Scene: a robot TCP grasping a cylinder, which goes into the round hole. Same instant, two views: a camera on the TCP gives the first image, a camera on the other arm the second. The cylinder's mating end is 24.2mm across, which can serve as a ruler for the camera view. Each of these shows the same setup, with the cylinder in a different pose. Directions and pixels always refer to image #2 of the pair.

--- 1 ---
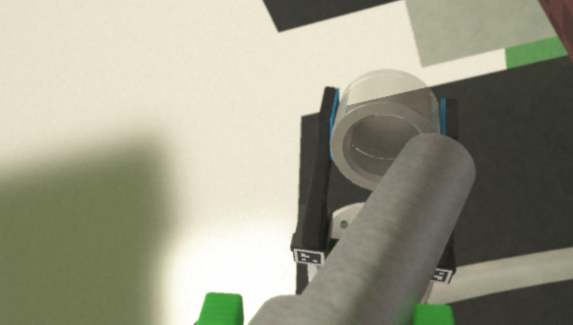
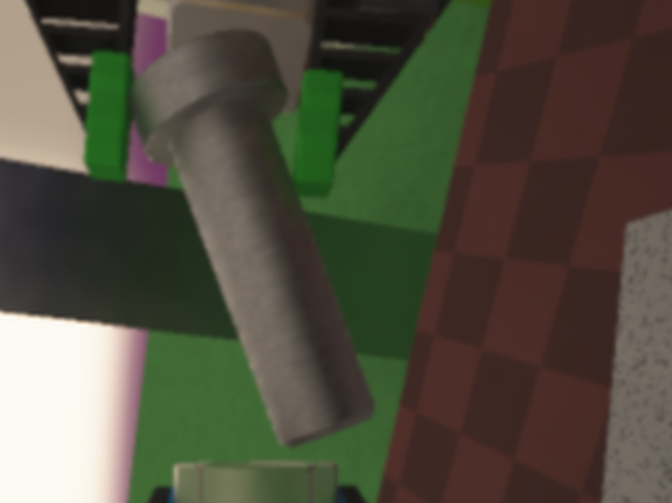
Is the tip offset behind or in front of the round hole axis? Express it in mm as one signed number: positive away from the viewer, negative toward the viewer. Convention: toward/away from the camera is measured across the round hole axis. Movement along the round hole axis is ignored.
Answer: 4.2
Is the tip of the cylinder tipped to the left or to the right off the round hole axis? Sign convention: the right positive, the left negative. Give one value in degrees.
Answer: 20
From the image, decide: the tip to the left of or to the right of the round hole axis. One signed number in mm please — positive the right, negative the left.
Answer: 17.5
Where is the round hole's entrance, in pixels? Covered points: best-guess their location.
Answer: [255, 463]
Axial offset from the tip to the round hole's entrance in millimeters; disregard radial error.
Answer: 7.0 mm

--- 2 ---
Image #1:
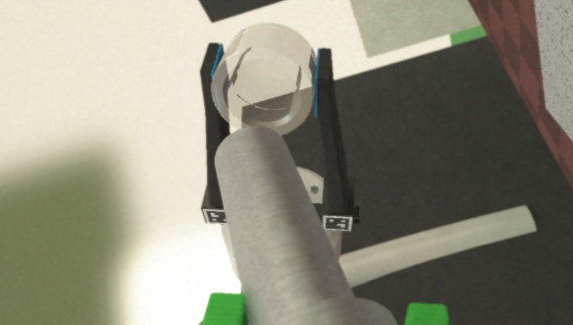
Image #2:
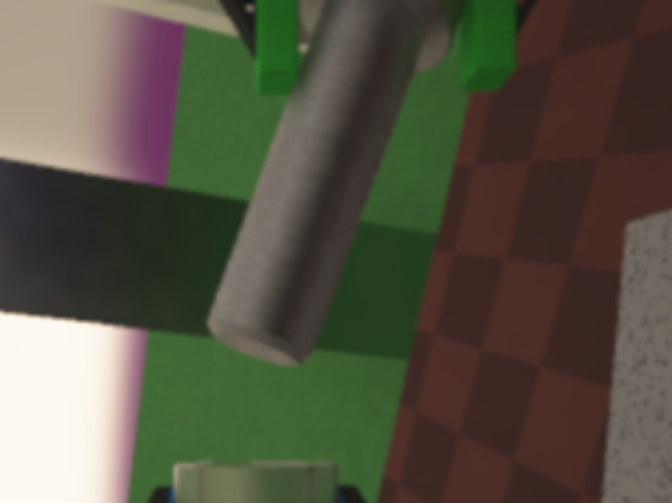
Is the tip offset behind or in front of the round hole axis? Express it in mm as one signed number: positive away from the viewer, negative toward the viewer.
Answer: -7.7
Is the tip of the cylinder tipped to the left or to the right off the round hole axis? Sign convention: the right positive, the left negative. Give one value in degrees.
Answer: -20
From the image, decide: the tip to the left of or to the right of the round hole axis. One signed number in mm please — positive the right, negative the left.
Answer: 0.1
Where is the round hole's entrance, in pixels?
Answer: [255, 463]
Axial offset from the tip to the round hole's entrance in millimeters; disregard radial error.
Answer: 25.7 mm

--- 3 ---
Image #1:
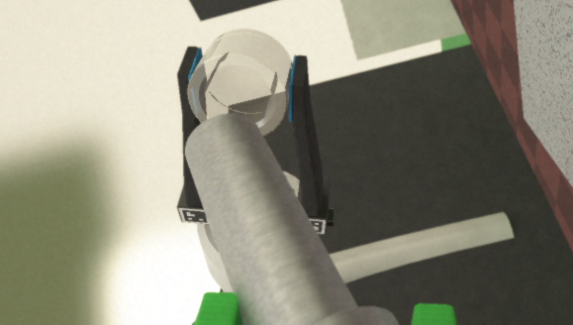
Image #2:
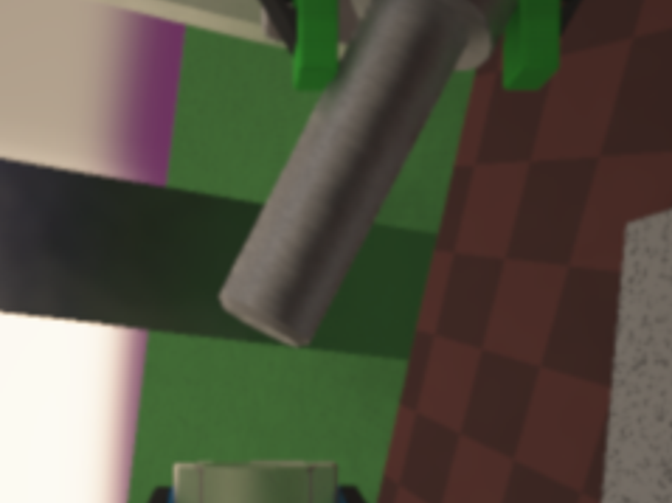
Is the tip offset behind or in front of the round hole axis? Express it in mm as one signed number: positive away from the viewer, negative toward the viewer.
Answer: 4.4
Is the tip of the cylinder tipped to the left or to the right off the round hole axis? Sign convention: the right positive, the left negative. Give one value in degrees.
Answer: -28
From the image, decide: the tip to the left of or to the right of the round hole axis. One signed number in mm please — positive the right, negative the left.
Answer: 1.5
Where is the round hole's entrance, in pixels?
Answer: [255, 463]
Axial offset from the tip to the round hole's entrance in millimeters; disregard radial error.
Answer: 32.5 mm

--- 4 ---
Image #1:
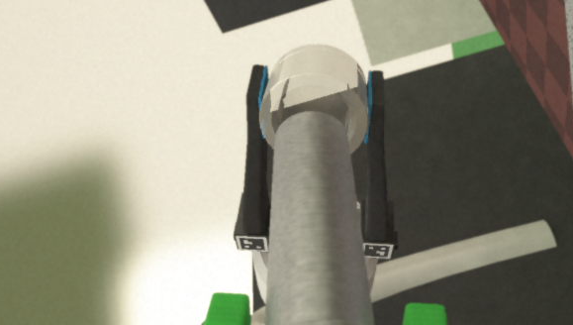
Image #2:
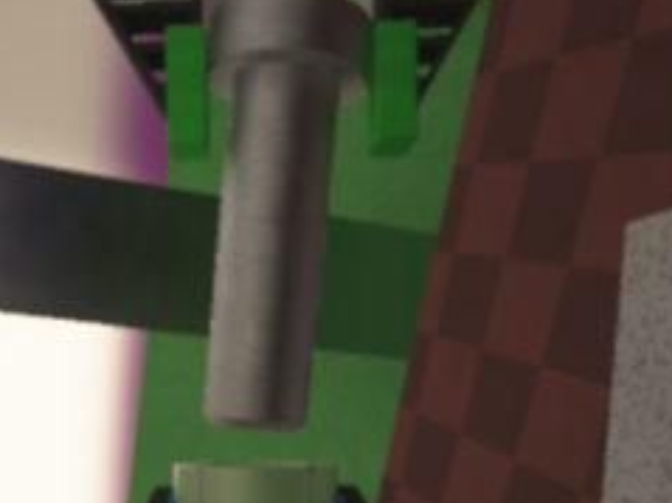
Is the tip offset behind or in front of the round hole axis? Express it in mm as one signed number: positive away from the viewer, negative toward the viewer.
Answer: -0.4
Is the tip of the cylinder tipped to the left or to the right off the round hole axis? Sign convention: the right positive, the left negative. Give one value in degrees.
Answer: -6
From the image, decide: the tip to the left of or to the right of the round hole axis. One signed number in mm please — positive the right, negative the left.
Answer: -0.2
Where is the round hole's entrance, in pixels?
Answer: [255, 463]
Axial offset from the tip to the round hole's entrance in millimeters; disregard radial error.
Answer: 8.7 mm

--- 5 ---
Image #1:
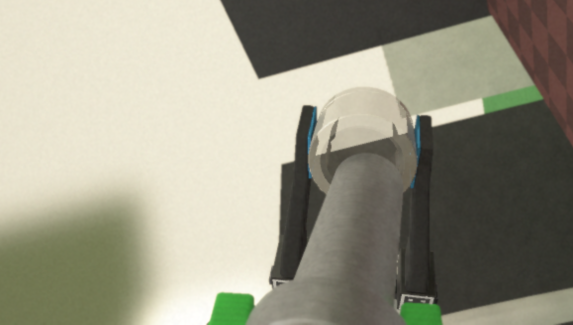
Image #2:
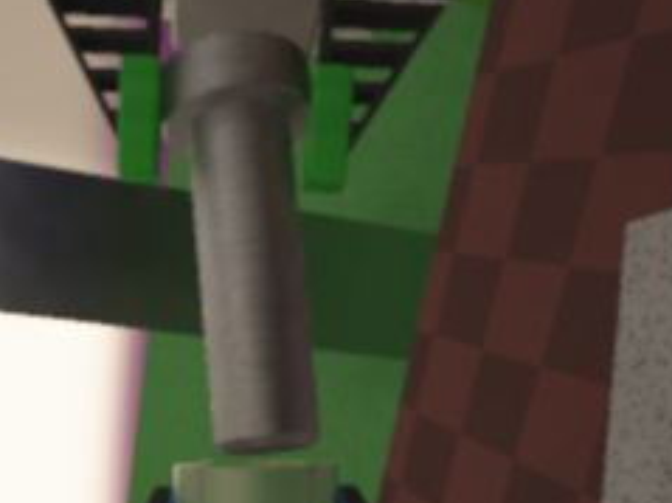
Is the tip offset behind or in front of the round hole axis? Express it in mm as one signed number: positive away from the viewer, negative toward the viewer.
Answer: -5.4
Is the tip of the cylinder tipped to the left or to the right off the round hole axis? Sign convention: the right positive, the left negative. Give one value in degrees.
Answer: 5
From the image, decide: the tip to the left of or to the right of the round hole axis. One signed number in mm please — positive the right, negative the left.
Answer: 3.0
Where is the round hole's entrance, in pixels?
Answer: [255, 463]
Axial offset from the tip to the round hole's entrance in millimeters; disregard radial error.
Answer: 3.3 mm

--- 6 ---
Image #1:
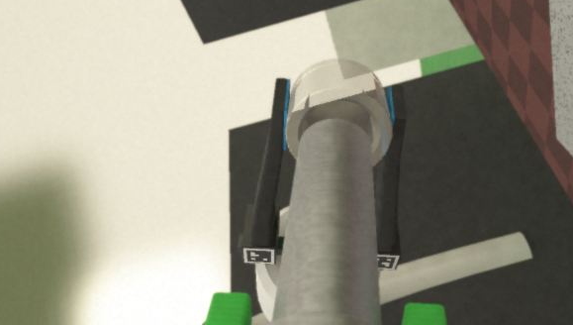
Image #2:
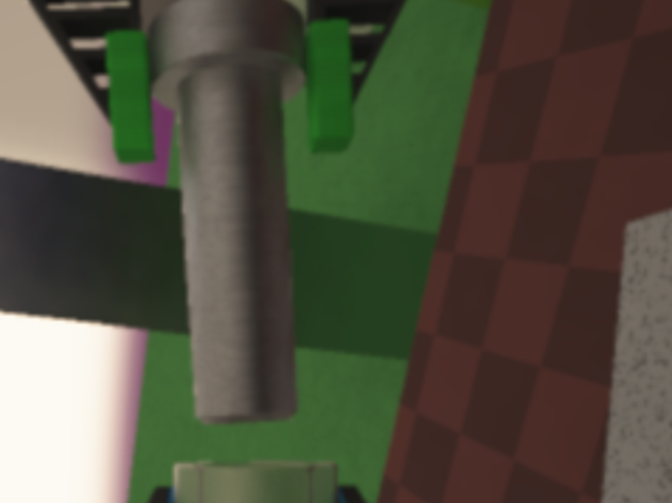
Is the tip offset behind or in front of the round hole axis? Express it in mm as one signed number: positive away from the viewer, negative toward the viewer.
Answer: 2.0
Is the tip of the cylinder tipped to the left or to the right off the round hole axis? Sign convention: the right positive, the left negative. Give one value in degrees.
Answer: 3
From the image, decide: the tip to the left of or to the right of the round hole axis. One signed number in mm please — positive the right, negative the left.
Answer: -1.8
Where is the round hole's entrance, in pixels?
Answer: [255, 463]
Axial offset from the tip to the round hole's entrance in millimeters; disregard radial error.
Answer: 9.9 mm
